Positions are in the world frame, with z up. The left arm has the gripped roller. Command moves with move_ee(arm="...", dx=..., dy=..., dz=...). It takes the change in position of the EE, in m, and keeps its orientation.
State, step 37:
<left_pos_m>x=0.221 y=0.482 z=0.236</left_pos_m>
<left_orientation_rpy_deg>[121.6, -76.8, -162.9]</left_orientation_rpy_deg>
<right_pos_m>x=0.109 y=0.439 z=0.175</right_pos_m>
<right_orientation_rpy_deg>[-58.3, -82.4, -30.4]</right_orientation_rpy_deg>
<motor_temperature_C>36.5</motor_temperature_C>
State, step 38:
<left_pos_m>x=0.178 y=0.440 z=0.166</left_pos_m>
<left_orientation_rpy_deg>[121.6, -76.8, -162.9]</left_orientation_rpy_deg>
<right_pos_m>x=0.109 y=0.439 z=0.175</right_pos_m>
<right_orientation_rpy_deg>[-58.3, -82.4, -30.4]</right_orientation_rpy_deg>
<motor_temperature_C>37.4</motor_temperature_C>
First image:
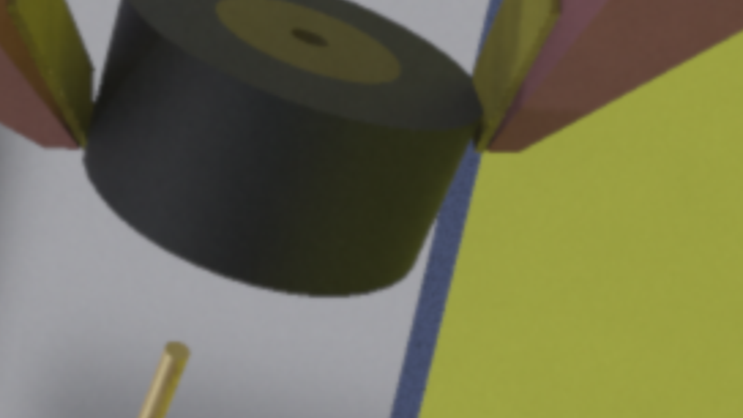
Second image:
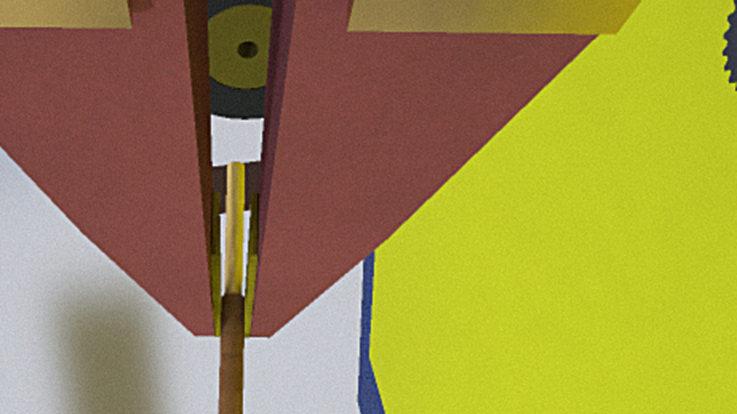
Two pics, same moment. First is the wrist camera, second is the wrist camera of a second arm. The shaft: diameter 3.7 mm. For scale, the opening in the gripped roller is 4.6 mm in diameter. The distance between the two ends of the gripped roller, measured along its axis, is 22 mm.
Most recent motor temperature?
37.4 C
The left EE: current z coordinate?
0.166
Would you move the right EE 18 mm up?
move_ee(arm="right", dx=0.000, dy=0.000, dz=0.018)
